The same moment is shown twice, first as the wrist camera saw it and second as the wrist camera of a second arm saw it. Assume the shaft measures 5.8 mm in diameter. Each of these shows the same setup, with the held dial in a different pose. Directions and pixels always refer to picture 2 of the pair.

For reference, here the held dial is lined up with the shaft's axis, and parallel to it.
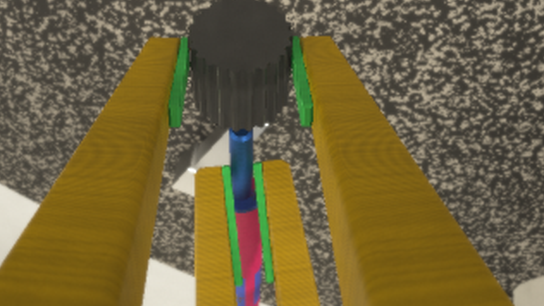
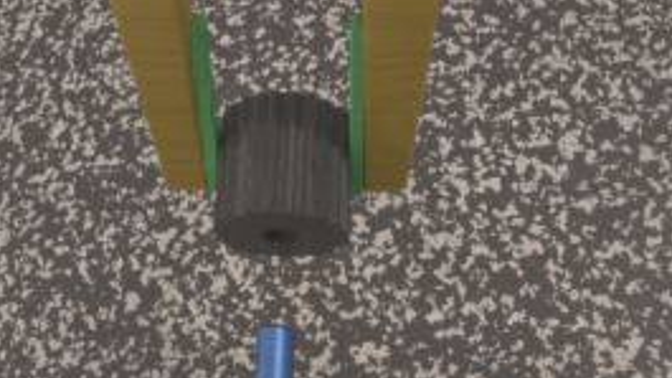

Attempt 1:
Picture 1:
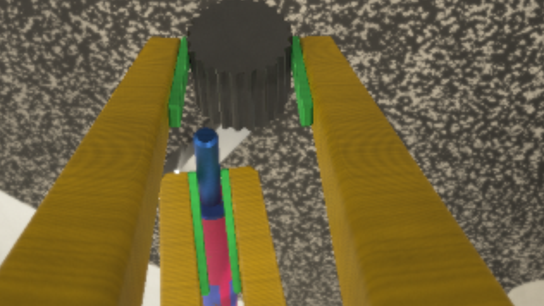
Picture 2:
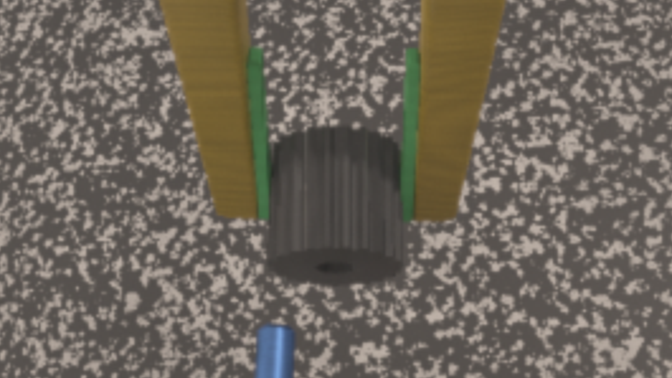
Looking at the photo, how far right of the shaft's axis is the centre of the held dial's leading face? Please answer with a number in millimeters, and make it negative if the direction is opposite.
+8.5

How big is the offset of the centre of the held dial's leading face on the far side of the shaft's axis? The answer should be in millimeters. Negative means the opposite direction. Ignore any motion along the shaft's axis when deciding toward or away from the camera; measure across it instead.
+3.7
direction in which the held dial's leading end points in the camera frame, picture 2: [-0.02, 0.93, -0.36]
